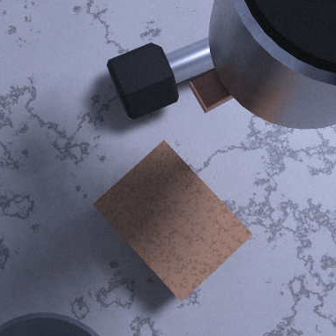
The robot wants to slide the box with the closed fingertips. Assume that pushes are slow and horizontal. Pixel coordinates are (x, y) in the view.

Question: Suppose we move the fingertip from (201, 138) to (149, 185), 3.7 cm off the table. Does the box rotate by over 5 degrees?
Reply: Yes.
